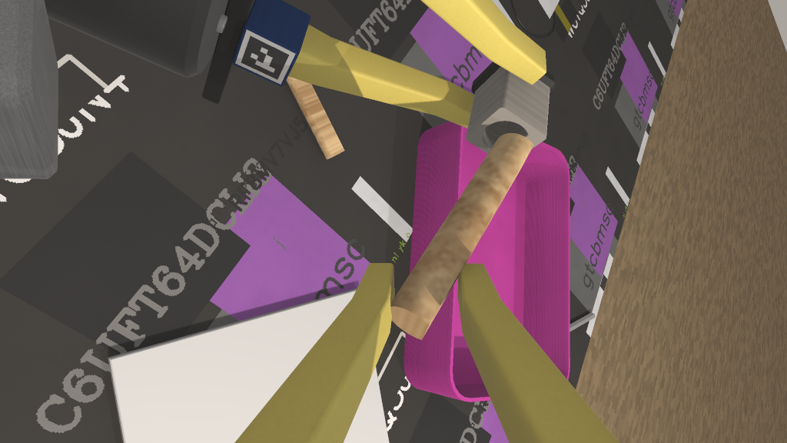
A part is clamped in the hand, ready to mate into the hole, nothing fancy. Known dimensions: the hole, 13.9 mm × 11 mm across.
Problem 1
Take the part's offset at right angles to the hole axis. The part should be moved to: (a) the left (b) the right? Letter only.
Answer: a
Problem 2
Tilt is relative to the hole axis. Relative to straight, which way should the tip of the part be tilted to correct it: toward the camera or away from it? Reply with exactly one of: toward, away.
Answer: toward
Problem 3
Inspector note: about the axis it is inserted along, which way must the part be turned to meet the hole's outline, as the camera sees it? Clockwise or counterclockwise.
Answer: clockwise
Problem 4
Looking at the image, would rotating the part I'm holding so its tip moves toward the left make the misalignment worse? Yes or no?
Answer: No
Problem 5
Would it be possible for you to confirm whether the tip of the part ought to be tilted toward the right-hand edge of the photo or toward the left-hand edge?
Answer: It ought to be tilted toward the left-hand edge.
